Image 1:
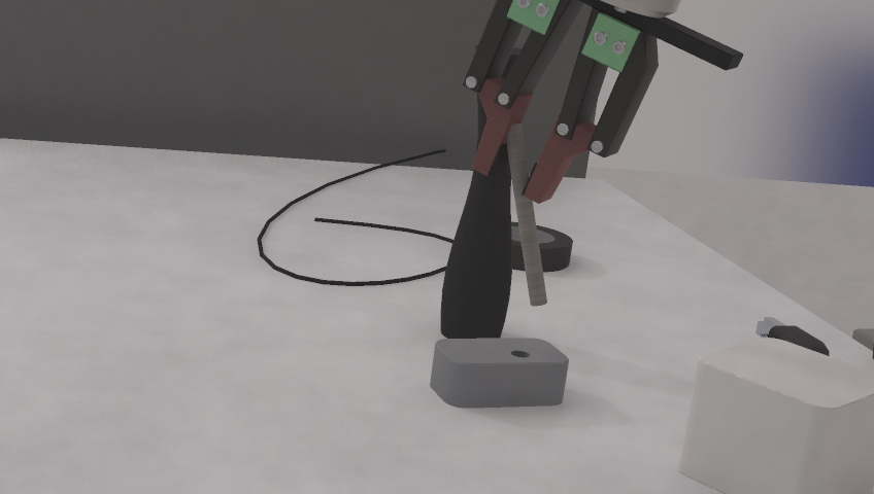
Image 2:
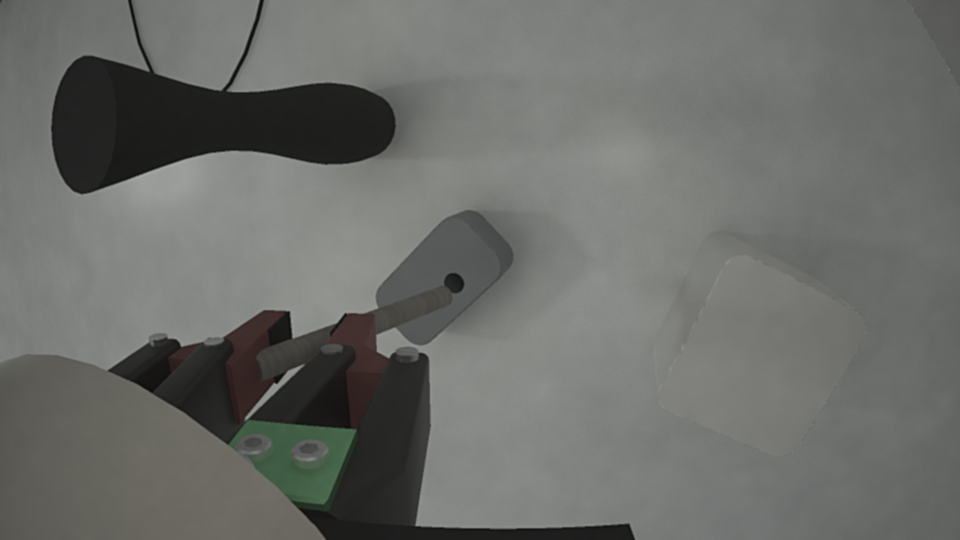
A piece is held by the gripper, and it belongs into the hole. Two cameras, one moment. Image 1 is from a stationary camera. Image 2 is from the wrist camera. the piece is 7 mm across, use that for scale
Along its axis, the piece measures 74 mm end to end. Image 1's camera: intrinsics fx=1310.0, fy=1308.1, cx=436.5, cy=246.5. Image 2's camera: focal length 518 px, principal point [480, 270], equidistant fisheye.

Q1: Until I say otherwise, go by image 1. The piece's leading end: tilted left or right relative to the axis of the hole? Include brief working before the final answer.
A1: Leading end at [539, 304]
50 mm back along its center line: [521, 182]
If it were straight, that would be at [557, 184]
The difference has a component of 36.0 px left
At about 2.53 px/mm, that's 36.0 / 2.53 = 14.2 mm
Its back end leans asin(14.2 / 50) = 16° that way, so its leading end points right
=> right

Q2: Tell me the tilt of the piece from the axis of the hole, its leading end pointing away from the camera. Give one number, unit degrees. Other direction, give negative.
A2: -6
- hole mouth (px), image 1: [520, 354]
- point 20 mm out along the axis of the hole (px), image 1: [527, 307]
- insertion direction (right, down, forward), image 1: [-0.12, 0.96, 0.26]
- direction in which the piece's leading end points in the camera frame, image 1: [0.15, 0.98, 0.13]
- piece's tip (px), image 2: [444, 295]
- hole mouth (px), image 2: [454, 283]
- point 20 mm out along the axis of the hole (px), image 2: [435, 298]
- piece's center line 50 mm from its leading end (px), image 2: [328, 339]
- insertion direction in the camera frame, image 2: [0.27, -0.23, 0.94]
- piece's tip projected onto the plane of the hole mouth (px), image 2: [464, 279]
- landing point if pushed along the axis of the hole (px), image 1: [531, 355]

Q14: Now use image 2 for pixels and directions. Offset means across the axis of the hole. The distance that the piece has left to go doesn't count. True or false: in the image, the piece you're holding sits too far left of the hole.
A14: False

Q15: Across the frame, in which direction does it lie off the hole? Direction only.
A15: right
